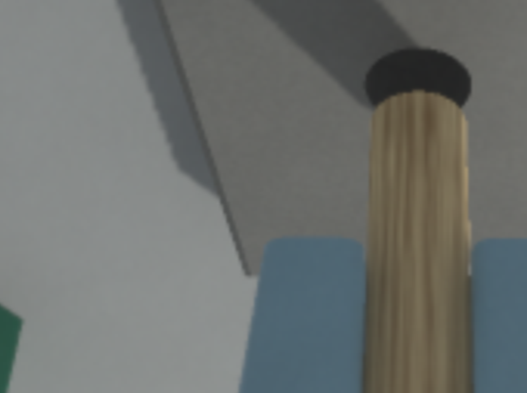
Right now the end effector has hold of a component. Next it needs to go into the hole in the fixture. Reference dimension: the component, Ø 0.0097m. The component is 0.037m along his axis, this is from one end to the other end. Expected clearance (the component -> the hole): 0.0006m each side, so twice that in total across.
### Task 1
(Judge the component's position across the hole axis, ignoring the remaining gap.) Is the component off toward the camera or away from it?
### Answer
away
